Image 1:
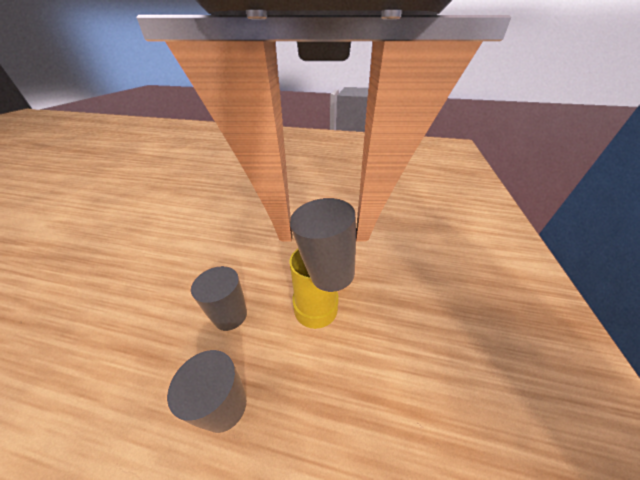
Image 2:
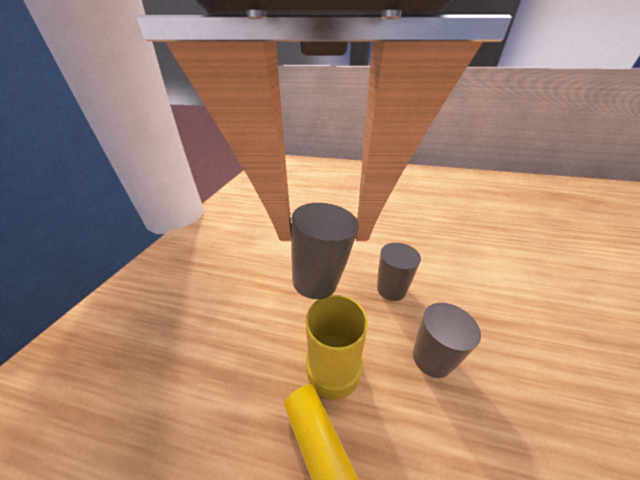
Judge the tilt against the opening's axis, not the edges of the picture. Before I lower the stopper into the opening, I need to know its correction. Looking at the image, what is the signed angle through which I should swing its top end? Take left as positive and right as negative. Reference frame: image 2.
8°
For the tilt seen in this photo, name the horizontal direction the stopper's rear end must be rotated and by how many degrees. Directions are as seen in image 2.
Left, 8°
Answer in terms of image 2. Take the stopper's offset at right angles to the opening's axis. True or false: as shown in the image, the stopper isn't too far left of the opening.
False
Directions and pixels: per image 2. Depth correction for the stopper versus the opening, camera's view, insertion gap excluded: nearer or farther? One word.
nearer
